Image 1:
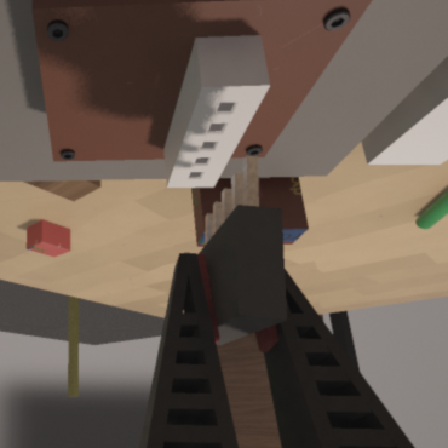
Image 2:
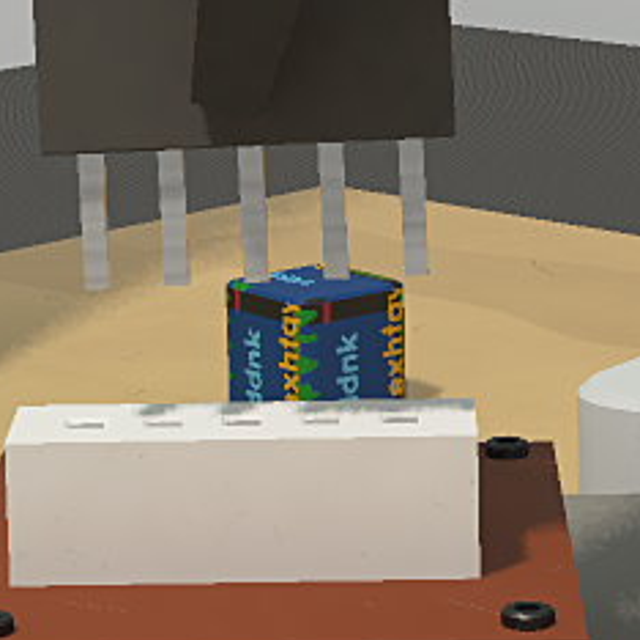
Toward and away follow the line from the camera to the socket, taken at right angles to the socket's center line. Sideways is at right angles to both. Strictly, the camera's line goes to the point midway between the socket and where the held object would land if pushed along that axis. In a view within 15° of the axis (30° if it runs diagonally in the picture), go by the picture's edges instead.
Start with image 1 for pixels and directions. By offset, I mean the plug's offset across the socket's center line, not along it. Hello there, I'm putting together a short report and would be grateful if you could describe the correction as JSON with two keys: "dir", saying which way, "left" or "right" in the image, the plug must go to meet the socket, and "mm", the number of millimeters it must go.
{"dir": "left", "mm": 3}
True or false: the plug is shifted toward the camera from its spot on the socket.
True
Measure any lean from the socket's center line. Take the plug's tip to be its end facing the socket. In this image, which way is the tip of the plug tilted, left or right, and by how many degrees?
Right, 6 degrees
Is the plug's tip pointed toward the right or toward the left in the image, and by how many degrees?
Toward the right, 6°
